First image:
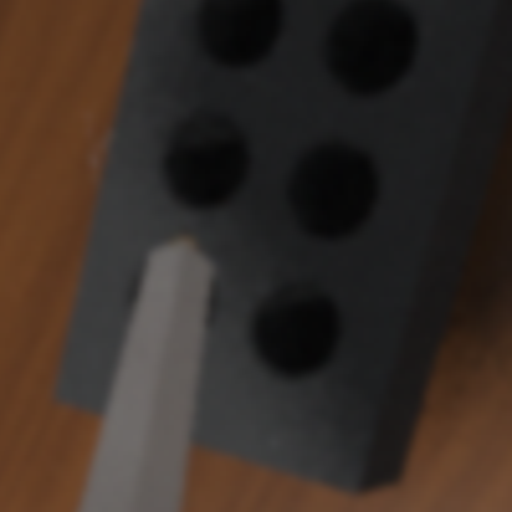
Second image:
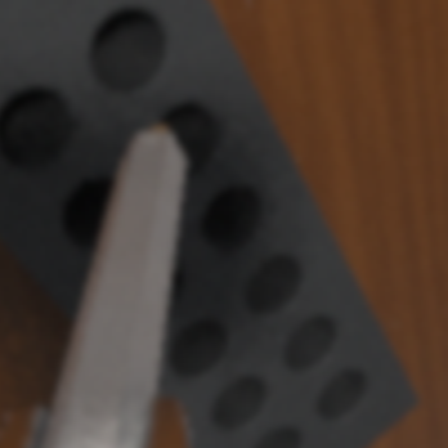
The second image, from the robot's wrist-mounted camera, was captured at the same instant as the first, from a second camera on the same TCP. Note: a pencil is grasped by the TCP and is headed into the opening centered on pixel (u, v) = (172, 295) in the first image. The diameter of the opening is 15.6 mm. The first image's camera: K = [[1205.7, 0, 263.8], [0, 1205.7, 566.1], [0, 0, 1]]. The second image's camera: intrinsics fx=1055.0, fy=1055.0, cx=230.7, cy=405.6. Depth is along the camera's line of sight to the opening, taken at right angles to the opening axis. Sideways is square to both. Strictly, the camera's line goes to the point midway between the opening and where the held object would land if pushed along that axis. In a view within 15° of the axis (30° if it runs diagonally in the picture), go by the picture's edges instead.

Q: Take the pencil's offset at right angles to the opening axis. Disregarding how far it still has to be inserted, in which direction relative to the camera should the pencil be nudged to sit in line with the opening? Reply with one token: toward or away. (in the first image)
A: away
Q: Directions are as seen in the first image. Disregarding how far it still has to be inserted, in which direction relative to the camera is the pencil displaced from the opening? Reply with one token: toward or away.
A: toward
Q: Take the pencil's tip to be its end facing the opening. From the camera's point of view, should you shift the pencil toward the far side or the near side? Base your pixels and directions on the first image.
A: The far side
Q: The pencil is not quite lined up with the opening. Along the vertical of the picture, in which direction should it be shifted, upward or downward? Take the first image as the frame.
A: Downward
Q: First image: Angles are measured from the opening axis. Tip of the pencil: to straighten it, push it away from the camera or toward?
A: Toward
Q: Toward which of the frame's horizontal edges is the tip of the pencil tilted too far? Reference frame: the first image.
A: Toward the top edge
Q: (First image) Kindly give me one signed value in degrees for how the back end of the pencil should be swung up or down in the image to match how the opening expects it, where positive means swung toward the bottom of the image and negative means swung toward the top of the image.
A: -19°
